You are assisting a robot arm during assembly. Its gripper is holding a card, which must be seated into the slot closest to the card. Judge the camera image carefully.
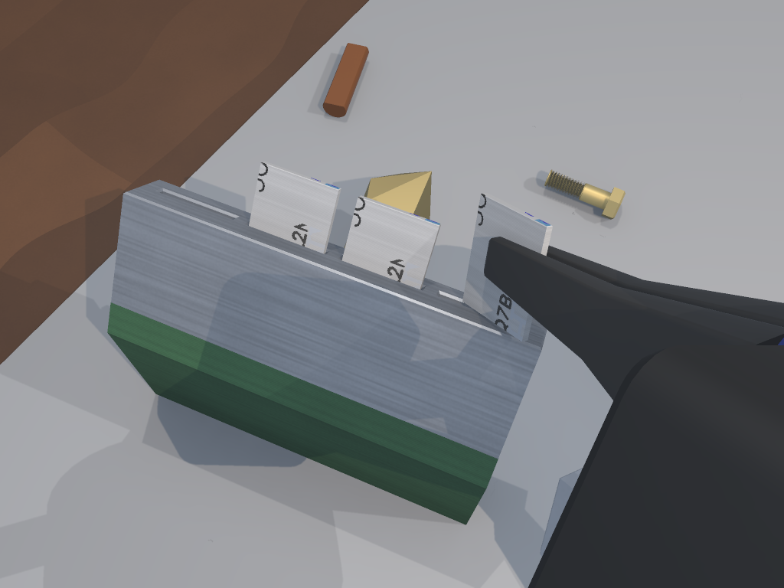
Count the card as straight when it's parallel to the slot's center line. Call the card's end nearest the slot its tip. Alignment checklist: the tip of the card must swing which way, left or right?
left

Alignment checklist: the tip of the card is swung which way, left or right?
right

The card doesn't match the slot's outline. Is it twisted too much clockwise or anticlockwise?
clockwise

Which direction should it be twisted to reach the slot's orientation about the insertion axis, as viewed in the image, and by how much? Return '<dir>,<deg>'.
counterclockwise,38

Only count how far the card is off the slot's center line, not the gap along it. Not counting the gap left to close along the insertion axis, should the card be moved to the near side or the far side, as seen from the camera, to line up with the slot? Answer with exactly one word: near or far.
far

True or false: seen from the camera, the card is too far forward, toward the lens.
True

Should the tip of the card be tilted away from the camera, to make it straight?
No

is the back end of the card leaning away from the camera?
no

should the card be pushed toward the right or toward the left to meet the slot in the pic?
toward the left

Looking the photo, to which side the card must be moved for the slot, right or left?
Left

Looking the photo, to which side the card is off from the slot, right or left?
Right
